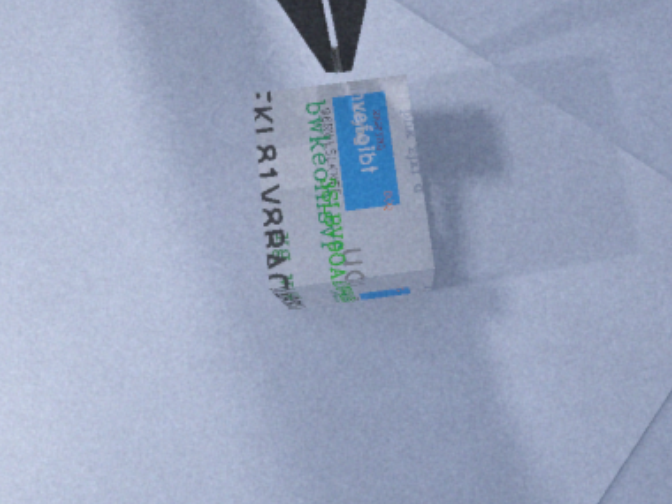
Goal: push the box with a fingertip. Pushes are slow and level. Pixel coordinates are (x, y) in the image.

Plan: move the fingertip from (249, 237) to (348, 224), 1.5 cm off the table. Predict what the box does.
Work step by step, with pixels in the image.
In the image, it goes mostly right.
The center of mass is at (345, 196). Projected to the push's height, it's at (347, 204).
The push's line passes below the center of mass.
Pushing right, below the center of mass, turns it counterclockwise.
Answer: It slides, and turns counterclockwise by about 20° (seen from above).
